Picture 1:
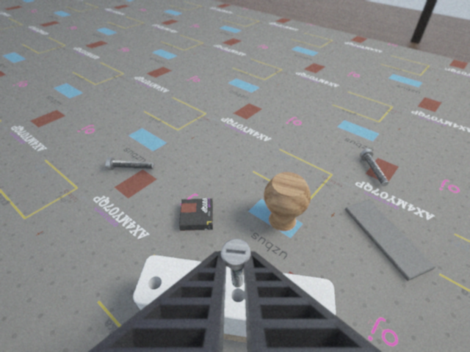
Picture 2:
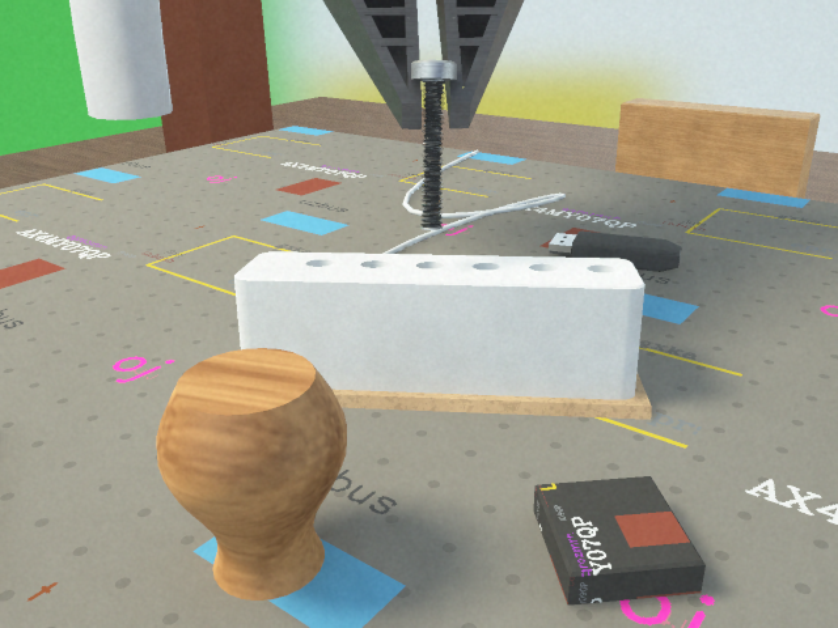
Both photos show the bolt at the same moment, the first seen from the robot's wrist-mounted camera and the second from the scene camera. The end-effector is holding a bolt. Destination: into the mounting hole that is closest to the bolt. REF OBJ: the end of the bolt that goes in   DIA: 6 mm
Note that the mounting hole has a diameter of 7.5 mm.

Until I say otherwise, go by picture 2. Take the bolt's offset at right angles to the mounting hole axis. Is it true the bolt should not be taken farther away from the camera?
No
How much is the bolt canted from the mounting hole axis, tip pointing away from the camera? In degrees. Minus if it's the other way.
-7
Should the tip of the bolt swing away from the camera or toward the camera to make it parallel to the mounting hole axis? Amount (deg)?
away, 7°
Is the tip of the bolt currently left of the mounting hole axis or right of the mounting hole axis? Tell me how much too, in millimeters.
0 mm
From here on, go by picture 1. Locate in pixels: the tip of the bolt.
[237, 282]
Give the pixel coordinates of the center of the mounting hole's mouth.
[238, 295]
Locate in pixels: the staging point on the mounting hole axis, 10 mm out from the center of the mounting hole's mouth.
[238, 287]
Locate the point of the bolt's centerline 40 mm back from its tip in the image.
[235, 252]
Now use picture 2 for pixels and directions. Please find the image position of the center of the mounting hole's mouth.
[429, 265]
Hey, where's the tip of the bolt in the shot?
[431, 229]
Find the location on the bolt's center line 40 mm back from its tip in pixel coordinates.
[434, 67]
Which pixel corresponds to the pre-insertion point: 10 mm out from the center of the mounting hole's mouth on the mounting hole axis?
[429, 228]
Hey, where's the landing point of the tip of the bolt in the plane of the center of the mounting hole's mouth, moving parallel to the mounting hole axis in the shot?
[431, 268]
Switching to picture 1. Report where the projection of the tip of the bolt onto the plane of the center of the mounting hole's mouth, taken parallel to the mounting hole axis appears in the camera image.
[237, 290]
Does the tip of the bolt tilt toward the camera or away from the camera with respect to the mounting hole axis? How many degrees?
away, 7°
